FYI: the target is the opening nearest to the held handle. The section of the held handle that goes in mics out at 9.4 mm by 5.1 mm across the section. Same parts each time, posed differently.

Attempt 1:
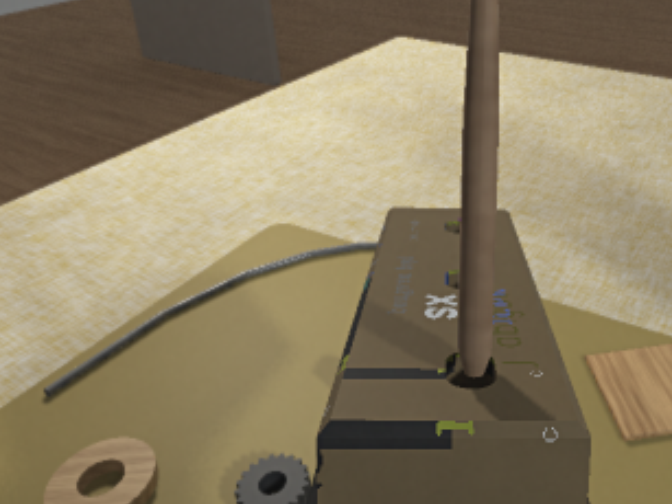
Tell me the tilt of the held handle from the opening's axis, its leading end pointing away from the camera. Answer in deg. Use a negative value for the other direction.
0
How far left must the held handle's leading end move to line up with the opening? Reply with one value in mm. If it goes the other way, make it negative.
0.5

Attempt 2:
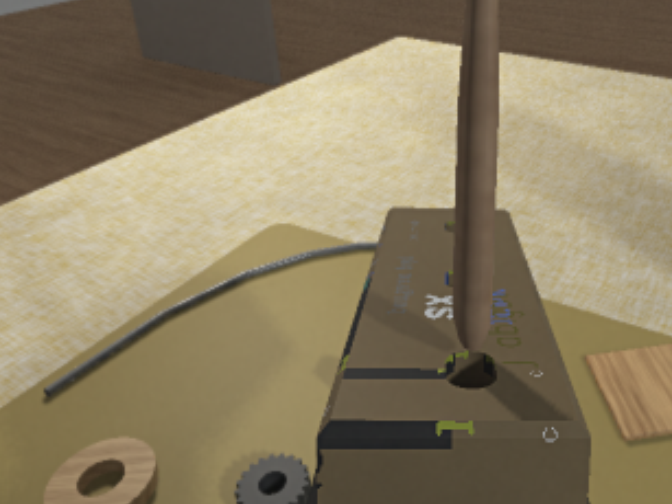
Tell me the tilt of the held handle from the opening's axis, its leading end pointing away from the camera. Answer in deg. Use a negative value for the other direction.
0
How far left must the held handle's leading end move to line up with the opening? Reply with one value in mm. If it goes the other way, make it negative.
-0.2

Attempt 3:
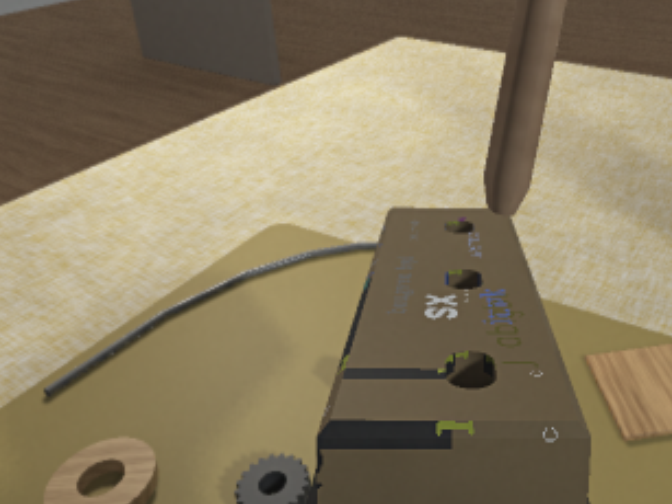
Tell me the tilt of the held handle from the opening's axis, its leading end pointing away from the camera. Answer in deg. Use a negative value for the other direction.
-3
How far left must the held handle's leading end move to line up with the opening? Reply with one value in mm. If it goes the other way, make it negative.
3.6

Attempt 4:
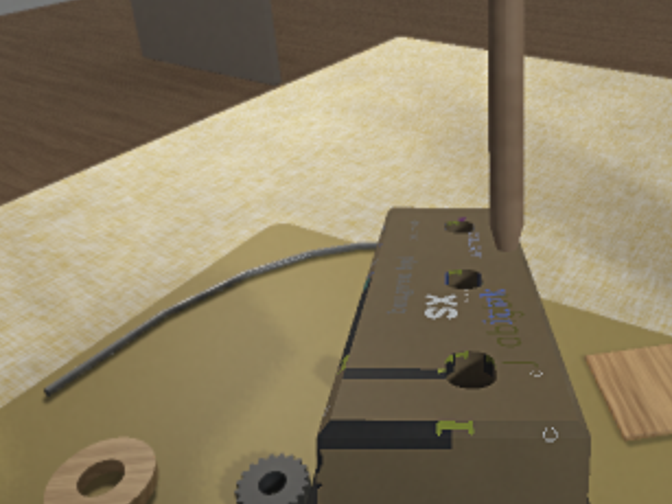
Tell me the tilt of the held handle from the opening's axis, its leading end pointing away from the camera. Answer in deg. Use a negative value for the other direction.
2
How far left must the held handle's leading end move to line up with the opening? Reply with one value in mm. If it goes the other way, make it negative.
5.0

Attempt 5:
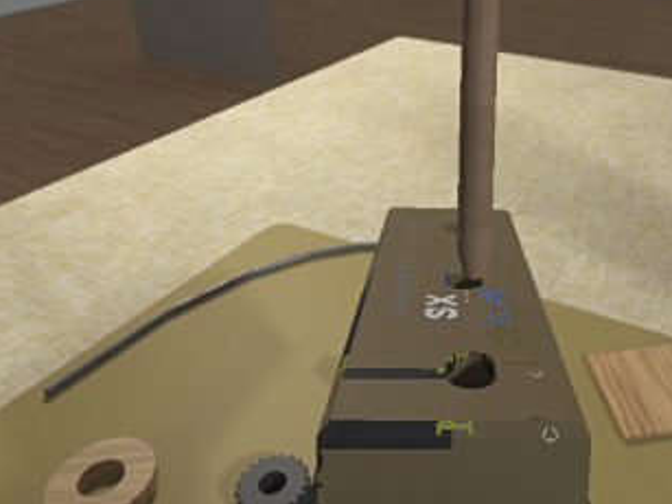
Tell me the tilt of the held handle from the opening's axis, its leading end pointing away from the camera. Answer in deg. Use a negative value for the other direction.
0
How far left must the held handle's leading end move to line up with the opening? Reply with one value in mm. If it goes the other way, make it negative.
0.0

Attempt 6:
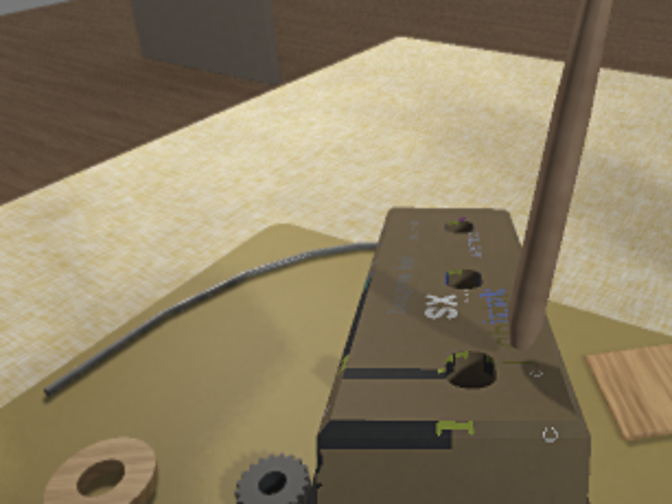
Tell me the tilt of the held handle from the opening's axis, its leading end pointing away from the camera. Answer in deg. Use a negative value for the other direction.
-2
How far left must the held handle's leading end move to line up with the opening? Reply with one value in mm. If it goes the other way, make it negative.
7.5

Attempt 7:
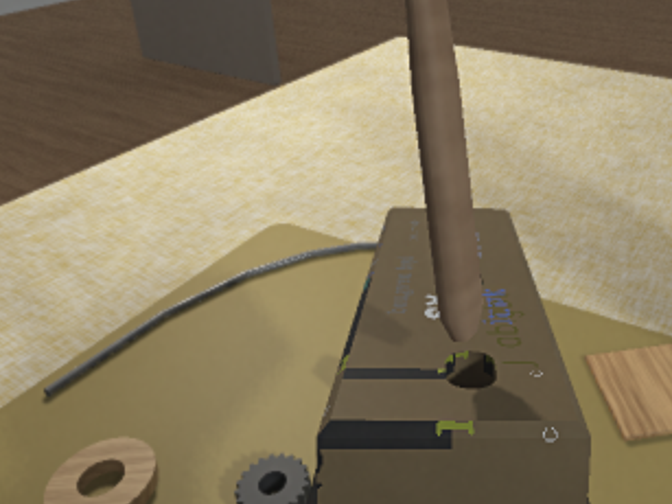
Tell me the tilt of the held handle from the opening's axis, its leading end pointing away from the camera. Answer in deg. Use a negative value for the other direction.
0
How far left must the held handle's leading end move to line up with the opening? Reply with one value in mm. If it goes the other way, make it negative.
-1.1

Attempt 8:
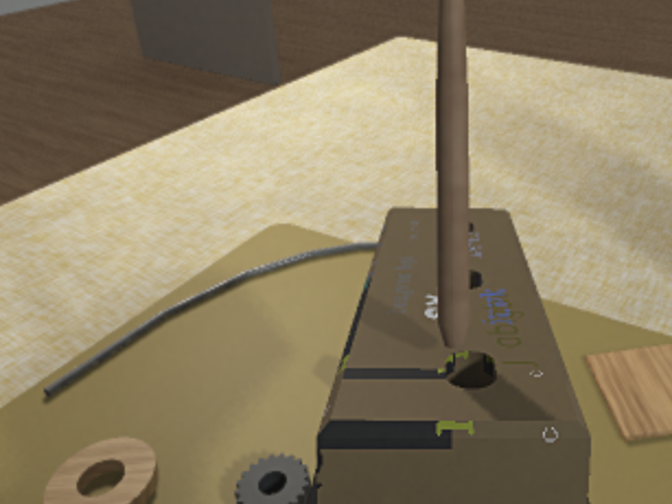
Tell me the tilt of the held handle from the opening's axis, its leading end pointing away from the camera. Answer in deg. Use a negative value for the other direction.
-5
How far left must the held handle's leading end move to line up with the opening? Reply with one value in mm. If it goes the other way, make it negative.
-2.8
